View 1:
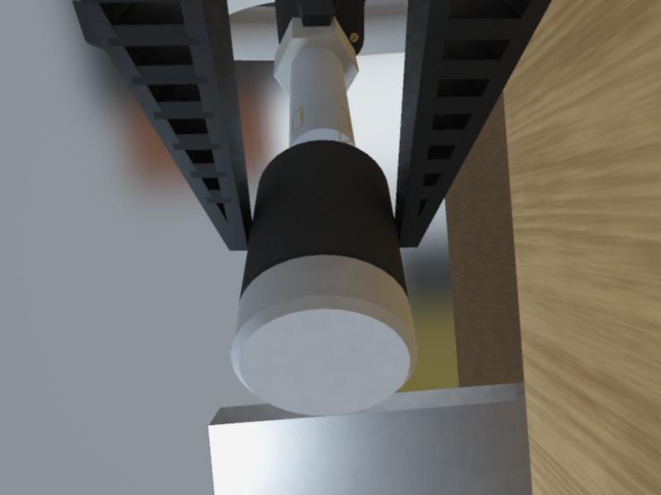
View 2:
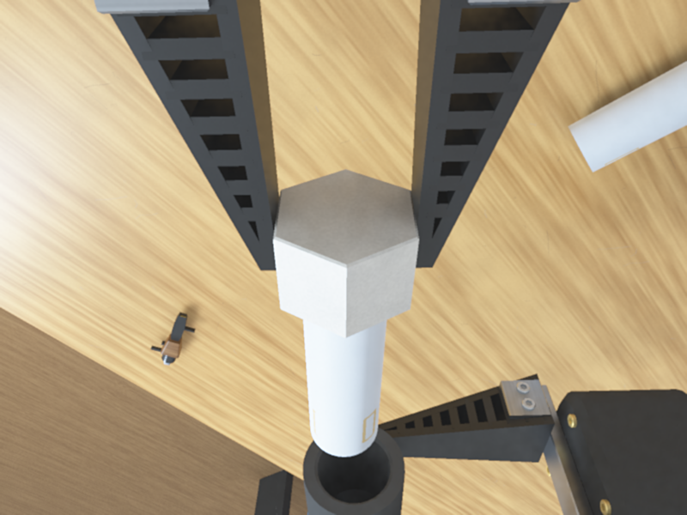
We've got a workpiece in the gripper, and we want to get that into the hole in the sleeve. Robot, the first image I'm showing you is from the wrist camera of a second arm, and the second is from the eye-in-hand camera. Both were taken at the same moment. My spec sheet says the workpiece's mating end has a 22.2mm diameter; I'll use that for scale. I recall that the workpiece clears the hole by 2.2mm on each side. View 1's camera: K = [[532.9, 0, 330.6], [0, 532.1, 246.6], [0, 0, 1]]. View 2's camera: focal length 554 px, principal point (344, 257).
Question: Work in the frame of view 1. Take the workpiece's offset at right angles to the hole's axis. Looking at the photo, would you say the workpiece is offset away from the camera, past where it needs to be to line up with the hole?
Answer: Yes
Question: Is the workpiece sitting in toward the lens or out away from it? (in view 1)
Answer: out
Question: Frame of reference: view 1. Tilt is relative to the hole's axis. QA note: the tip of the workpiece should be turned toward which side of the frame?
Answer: Left
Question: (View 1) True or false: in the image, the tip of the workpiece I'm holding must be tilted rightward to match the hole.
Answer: False
